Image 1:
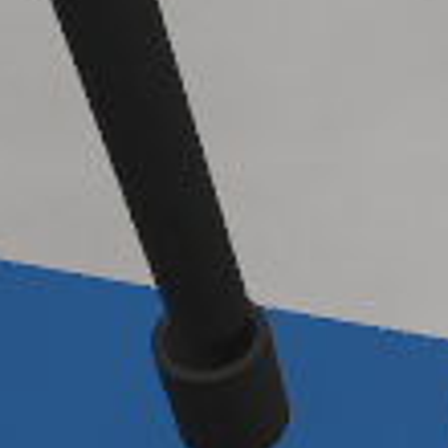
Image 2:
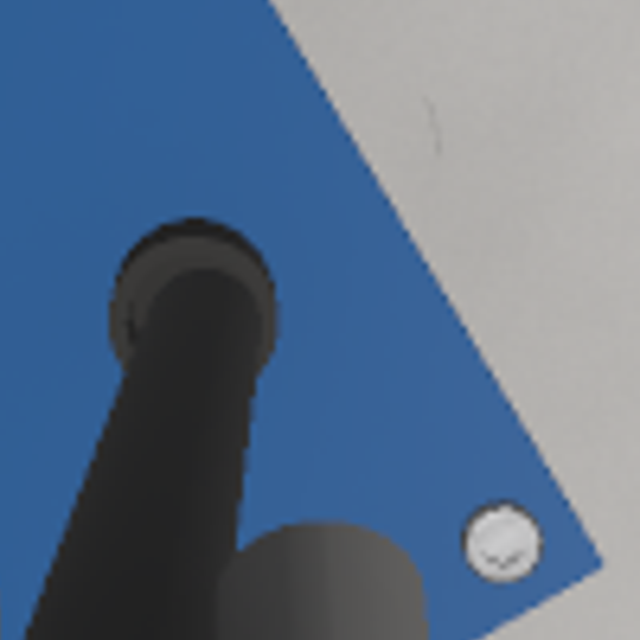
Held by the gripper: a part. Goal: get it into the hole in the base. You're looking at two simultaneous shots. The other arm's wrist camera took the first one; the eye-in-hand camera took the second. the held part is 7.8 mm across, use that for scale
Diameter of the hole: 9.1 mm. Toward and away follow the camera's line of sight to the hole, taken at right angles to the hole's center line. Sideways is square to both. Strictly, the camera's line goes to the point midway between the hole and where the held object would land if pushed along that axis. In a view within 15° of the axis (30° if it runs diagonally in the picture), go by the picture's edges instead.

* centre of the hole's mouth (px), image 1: (209, 335)
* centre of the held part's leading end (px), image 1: (209, 312)
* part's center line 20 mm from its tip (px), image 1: (161, 167)
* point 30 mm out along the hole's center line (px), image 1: (141, 106)
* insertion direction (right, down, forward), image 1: [0.02, 0.65, 0.76]
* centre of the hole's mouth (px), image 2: (193, 322)
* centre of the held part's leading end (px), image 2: (204, 326)
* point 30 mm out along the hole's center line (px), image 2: (192, 382)
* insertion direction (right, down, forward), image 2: [0.03, -0.14, 0.99]
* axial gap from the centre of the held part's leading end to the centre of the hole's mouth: 2.8 mm
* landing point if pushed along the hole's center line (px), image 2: (204, 321)
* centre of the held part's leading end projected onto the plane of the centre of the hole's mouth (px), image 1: (215, 330)
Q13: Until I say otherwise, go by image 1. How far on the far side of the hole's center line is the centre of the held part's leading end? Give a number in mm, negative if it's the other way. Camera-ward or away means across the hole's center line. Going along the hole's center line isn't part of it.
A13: 0.4
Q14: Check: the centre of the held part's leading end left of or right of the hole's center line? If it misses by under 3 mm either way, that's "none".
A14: none
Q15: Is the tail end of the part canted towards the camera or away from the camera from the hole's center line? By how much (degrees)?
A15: 1° towards
